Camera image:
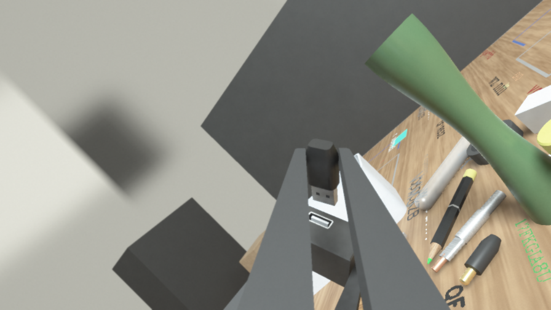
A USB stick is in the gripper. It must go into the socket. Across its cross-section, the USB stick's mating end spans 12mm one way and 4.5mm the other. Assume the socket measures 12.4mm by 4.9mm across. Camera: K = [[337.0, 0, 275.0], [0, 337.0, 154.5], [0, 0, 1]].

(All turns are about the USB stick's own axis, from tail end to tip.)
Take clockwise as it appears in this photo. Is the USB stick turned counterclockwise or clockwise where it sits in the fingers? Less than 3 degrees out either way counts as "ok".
Clockwise
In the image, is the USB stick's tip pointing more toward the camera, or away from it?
Away
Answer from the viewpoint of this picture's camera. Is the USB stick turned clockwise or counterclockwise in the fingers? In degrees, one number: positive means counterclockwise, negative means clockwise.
-28
